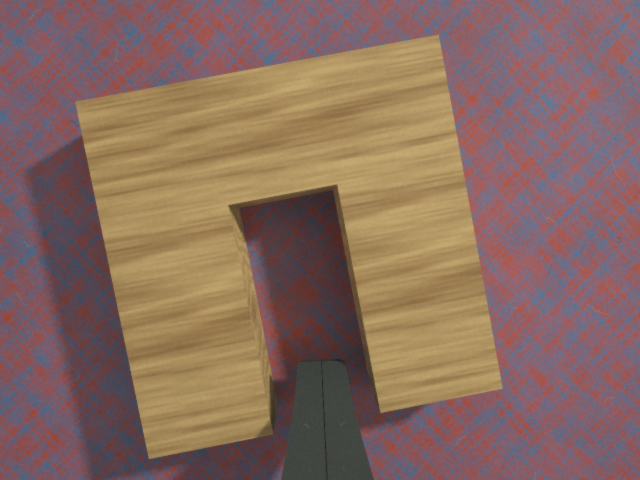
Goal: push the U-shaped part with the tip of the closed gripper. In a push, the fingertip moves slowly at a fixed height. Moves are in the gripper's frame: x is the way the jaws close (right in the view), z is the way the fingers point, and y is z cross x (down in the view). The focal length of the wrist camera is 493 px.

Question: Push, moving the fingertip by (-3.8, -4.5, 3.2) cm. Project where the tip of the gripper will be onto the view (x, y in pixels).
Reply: (165, 162)

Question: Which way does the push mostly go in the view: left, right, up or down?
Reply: up

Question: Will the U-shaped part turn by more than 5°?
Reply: Yes.

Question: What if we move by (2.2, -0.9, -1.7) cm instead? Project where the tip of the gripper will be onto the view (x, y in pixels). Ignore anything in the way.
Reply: (423, 406)
